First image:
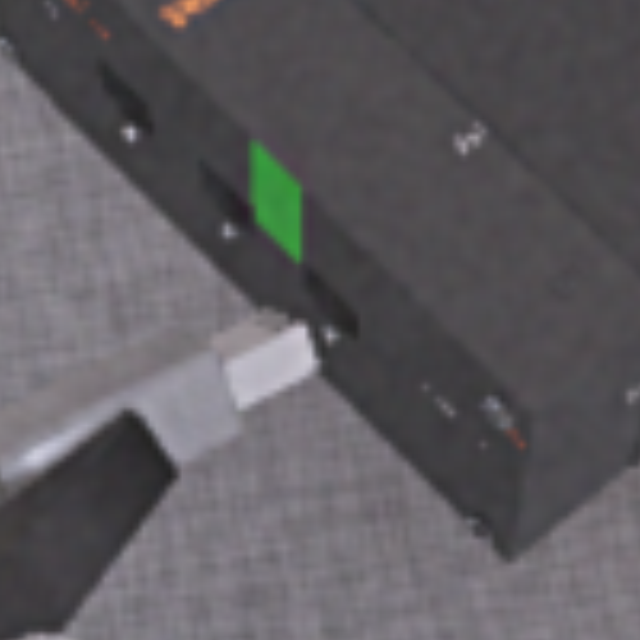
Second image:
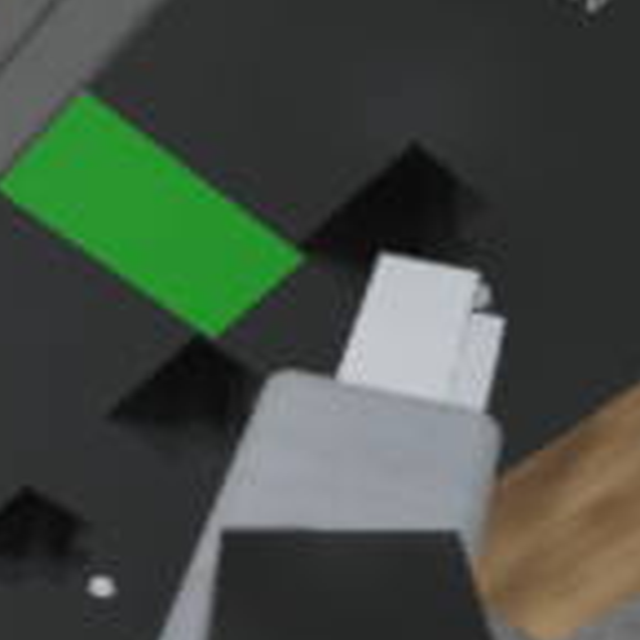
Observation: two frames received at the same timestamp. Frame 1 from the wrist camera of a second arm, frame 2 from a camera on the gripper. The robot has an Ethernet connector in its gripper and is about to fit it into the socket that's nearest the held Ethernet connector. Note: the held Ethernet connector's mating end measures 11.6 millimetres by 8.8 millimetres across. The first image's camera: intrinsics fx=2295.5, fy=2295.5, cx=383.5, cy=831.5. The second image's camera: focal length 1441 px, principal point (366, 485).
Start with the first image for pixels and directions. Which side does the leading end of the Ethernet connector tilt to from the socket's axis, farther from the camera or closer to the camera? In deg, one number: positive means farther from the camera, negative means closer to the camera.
4

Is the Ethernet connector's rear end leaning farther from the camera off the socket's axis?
no

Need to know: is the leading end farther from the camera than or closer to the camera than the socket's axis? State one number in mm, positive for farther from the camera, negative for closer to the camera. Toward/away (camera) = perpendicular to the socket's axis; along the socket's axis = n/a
4.6

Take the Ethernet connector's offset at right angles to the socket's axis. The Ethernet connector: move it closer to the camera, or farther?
Closer

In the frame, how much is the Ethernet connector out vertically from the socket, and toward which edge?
0.7 mm, toward the bottom edge

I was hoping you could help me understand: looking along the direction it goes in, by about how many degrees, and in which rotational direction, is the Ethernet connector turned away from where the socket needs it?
39° counterclockwise
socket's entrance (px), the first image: (330, 302)
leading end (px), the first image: (292, 337)
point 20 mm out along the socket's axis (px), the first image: (226, 381)
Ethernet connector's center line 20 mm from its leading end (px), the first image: (178, 393)
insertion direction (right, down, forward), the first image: [0.75, -0.62, 0.23]
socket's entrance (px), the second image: (390, 226)
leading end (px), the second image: (421, 328)
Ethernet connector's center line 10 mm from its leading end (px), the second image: (392, 424)
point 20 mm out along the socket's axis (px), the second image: (383, 420)
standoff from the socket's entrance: 6.3 mm
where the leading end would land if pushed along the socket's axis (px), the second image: (422, 272)
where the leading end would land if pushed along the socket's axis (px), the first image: (324, 313)
